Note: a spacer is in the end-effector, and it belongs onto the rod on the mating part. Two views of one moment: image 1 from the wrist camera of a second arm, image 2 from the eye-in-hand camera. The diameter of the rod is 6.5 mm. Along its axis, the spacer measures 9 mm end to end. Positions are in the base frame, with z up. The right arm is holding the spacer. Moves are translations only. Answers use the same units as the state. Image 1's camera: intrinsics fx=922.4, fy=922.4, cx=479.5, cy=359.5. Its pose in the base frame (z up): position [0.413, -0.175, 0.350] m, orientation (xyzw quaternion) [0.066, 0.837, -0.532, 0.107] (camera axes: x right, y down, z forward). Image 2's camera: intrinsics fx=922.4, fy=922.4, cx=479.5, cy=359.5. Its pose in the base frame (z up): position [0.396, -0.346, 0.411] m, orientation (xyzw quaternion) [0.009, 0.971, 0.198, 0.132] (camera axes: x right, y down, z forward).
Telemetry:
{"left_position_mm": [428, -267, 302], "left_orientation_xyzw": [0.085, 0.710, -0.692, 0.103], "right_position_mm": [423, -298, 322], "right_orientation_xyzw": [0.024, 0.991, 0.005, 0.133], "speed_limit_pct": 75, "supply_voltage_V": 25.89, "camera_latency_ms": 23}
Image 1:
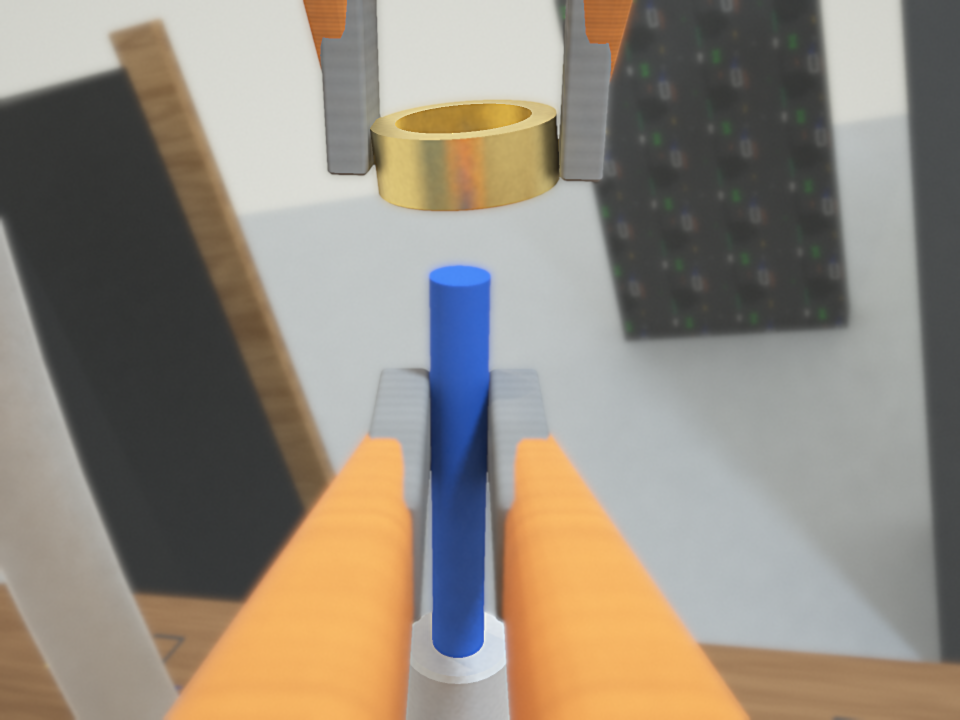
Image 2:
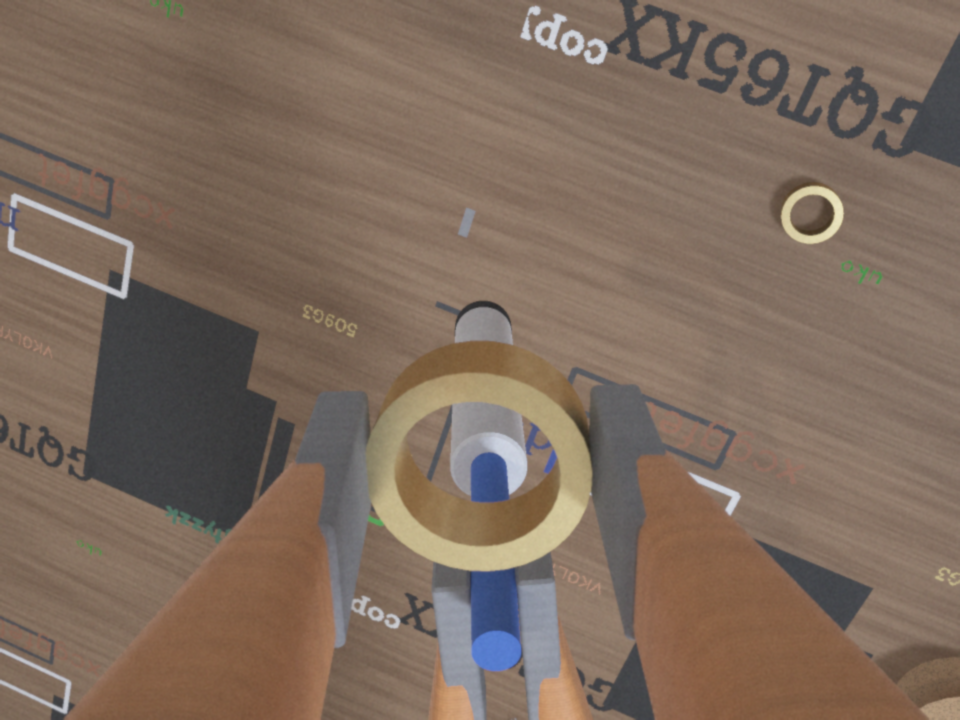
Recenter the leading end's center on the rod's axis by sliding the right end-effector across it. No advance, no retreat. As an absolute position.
[423, -266, 322]
